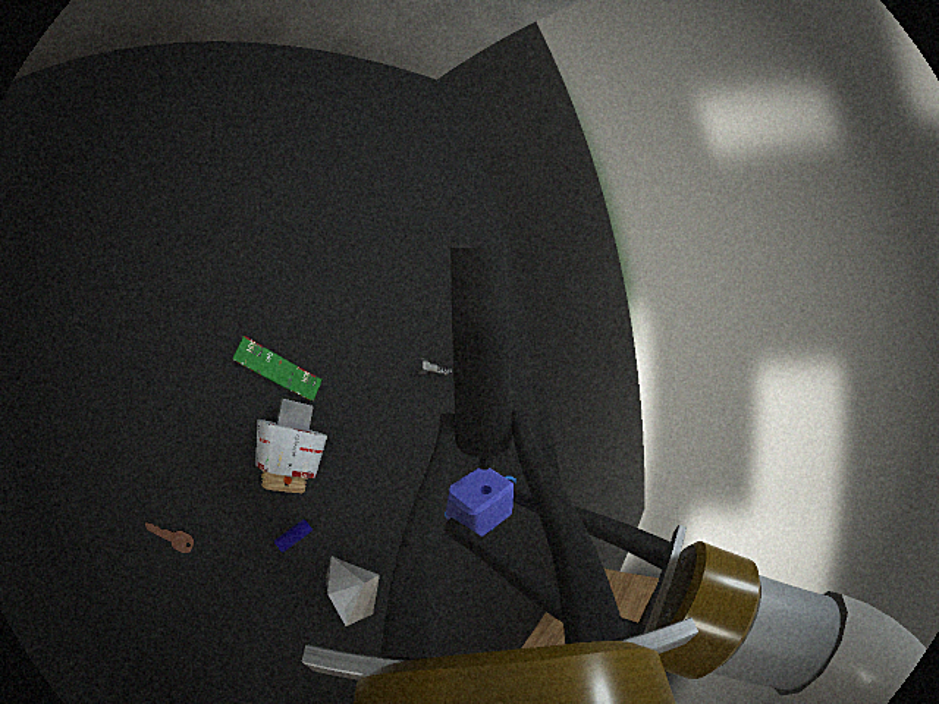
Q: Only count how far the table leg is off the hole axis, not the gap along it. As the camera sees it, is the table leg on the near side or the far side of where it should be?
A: the far side
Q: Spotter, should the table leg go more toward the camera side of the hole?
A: Yes
